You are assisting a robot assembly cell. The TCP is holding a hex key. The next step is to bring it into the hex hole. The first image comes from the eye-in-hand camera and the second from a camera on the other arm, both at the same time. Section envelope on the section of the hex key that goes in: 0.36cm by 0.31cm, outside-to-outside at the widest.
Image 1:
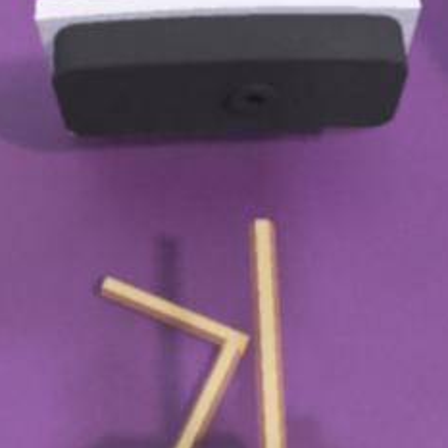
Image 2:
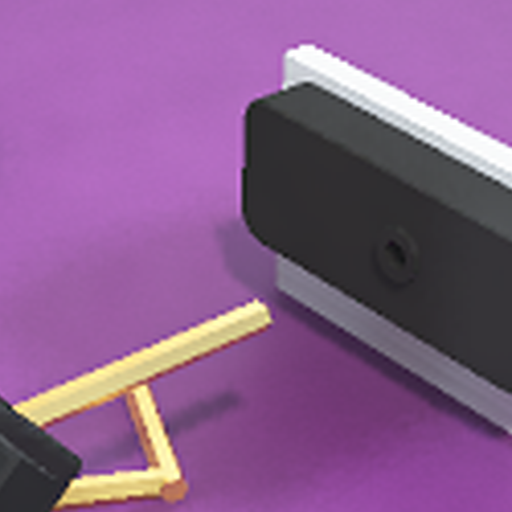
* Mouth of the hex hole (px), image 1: [253, 100]
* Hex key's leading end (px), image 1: [261, 223]
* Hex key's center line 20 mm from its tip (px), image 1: [268, 355]
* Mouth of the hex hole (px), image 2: [394, 255]
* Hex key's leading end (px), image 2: [262, 315]
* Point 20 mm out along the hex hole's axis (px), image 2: [270, 310]
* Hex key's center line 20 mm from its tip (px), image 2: [126, 375]
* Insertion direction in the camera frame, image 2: [0.76, -0.40, 0.51]
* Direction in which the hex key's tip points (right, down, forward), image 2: [0.76, -0.40, 0.50]
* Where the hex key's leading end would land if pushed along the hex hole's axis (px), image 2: [395, 256]
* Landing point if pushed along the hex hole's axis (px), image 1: [254, 101]
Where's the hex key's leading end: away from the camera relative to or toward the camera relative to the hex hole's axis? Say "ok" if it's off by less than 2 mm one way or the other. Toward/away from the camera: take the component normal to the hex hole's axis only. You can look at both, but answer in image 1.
ok
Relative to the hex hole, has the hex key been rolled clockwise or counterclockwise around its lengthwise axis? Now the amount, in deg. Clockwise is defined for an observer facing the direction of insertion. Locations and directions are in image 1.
Hard to tell from this view: somewhere between 27° clockwise and 9° counterclockwise. I'd look again from closer, or from another side.
